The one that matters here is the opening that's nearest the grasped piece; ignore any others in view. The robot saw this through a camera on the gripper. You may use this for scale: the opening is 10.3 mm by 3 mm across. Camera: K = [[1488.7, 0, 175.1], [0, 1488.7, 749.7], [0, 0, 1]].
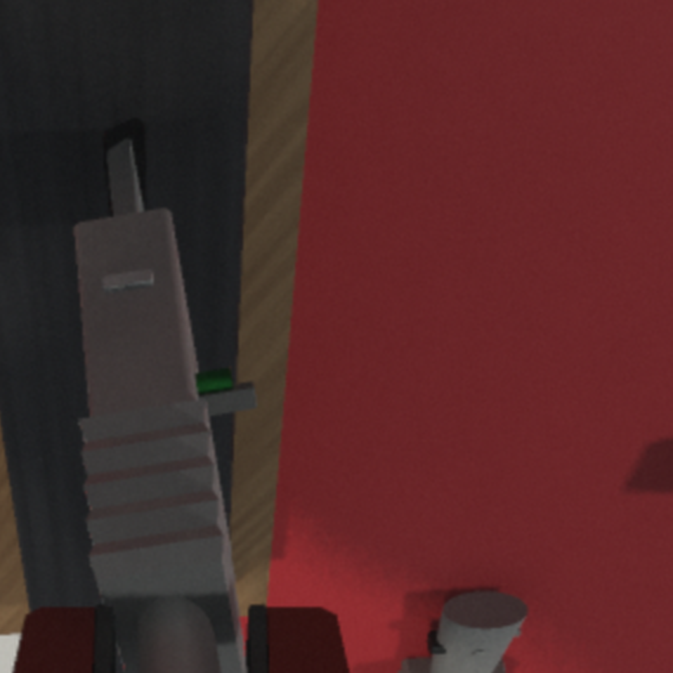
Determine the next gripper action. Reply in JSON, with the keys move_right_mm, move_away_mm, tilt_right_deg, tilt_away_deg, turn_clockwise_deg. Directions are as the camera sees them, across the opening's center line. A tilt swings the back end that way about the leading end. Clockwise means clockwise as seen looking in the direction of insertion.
{"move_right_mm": 0.0, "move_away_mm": -0.3, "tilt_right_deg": 0, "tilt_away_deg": 0, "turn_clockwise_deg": 7}
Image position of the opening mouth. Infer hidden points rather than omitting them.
(125, 174)
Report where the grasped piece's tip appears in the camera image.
(126, 184)
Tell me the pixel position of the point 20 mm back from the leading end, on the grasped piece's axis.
(146, 363)
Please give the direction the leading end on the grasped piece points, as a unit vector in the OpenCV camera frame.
[-0.09, -0.87, 0.49]
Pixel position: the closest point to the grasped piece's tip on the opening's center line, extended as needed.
(126, 181)
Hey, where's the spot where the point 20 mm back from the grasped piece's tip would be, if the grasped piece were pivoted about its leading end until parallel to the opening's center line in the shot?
(146, 363)
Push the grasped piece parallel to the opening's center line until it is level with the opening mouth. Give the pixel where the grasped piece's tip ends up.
(125, 177)
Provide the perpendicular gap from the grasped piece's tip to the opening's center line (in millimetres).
0
